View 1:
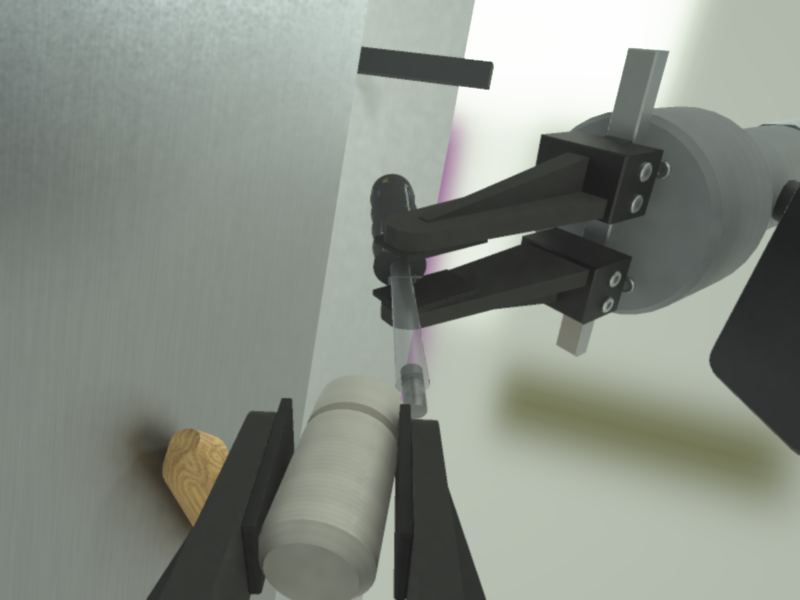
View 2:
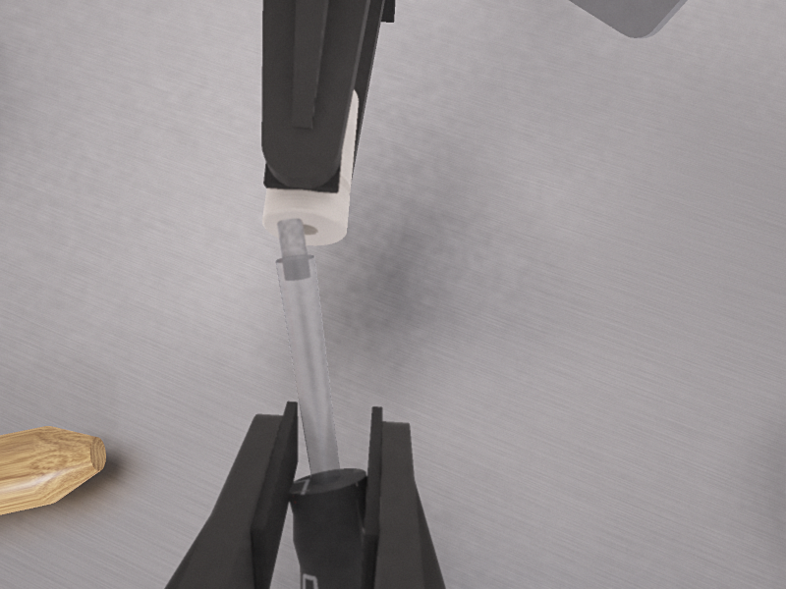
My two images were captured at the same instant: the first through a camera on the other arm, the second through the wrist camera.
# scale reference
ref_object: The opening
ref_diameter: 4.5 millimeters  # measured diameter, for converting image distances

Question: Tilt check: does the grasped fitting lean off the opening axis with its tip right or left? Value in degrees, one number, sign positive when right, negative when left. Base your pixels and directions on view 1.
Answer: 14
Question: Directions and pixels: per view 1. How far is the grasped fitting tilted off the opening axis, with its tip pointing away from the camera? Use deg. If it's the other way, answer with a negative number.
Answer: 11
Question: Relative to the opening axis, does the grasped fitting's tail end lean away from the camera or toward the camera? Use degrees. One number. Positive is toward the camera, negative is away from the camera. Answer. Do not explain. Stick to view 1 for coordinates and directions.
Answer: 11
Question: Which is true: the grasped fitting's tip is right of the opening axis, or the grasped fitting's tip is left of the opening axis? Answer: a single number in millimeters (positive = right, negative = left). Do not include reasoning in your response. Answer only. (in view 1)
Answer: 8.6
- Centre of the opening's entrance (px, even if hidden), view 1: [361, 410]
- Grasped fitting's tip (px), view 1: [416, 411]
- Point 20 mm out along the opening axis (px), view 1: [381, 343]
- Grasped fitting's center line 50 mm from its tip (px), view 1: [396, 238]
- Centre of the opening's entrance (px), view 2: [304, 229]
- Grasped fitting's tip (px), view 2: [289, 221]
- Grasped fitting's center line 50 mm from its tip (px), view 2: [337, 556]
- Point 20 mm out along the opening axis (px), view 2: [291, 344]
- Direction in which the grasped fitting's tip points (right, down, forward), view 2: [-0.16, -0.98, 0.08]
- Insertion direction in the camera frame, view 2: [0.05, -0.95, 0.30]
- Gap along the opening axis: 2.7 mm
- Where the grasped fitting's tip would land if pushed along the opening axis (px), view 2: [291, 206]
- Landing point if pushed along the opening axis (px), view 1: [414, 422]
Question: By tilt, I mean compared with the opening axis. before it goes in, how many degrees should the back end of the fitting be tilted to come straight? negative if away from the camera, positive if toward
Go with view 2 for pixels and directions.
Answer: +10°
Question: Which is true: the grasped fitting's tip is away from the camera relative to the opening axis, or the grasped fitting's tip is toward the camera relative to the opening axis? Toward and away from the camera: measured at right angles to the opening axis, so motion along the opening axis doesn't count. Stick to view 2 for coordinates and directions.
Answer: Toward
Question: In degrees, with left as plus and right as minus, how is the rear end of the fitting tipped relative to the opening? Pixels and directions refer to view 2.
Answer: -15°
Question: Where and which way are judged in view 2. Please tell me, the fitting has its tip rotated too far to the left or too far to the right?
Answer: Too far to the left.
